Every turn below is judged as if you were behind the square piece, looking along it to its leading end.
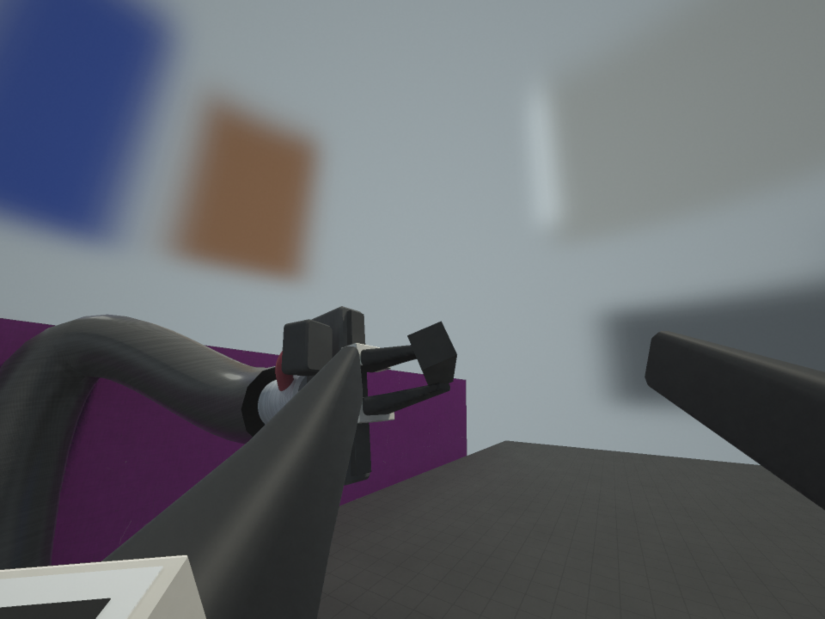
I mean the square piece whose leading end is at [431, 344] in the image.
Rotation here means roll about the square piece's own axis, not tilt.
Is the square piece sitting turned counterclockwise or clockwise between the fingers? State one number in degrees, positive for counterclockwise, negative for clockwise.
-17
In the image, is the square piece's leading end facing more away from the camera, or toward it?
Toward
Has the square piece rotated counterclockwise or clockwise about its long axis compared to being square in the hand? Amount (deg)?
Clockwise, 17°
